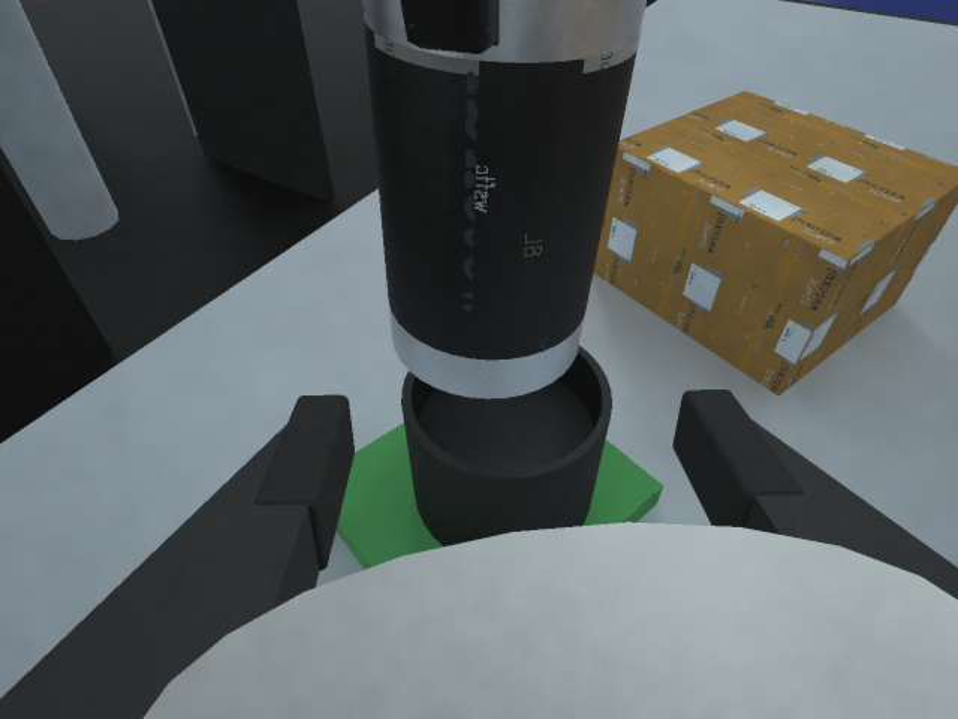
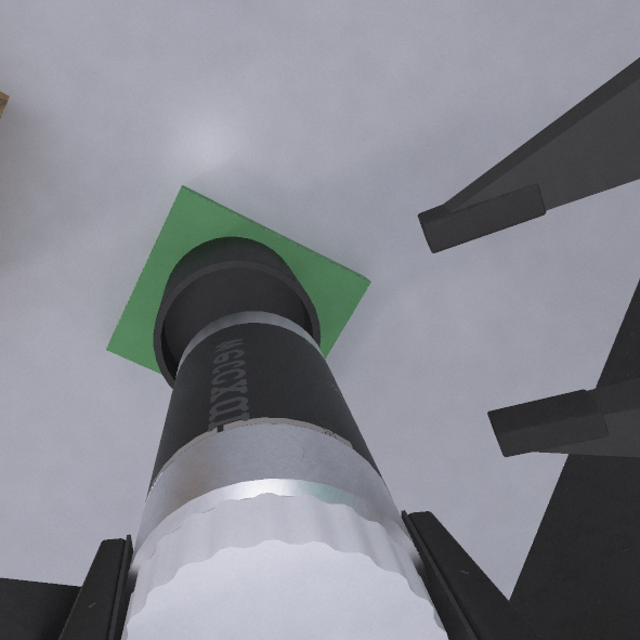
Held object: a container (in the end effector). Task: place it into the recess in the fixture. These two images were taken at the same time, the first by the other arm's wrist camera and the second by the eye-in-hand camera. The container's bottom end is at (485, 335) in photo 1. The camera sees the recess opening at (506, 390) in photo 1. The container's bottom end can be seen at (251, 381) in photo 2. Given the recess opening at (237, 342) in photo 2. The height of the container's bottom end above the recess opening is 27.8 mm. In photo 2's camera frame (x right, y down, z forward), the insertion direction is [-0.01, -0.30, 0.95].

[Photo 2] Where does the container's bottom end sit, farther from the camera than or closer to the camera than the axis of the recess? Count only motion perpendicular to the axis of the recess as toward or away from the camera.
farther
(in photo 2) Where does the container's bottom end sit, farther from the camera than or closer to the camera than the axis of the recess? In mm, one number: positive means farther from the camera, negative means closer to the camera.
6.8
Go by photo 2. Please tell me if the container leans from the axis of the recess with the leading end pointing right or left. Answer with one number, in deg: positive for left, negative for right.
-2
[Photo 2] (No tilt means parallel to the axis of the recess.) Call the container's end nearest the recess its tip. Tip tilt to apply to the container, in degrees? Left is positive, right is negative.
+2°
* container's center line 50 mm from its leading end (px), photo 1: (493, 190)
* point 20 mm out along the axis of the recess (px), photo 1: (508, 349)
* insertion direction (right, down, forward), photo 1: [0.00, 0.71, 0.70]
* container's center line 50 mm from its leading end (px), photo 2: (258, 447)
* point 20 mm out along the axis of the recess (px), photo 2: (239, 359)
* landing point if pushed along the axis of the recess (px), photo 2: (246, 354)
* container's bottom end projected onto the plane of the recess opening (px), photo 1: (485, 393)
